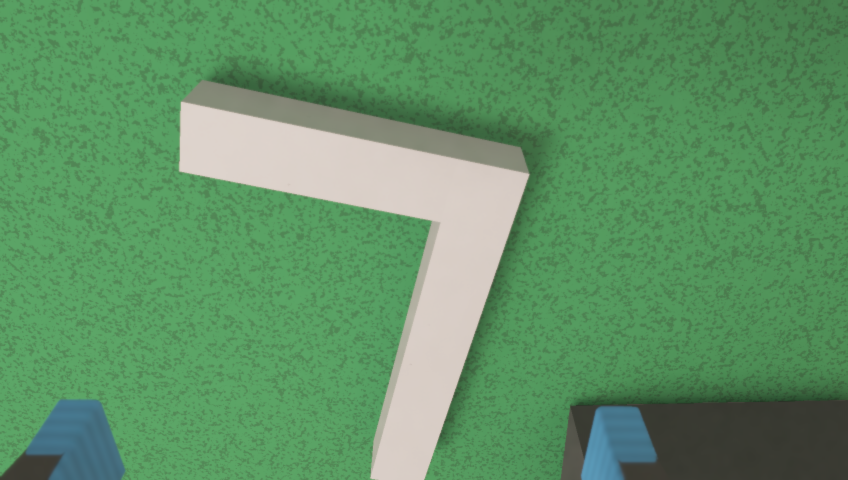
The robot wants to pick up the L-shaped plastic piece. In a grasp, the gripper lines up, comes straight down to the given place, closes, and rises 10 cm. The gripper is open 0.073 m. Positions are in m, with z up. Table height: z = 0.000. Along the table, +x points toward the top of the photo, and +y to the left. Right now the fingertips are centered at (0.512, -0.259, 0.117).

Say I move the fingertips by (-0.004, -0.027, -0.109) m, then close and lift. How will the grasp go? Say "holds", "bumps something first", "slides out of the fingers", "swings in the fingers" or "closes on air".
bumps something first
